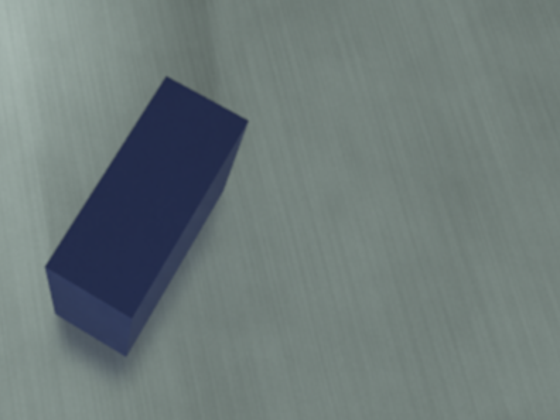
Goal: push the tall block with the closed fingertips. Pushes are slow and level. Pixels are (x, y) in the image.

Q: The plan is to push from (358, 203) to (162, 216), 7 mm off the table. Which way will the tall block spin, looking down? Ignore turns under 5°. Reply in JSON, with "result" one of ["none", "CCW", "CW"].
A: {"result": "CCW"}
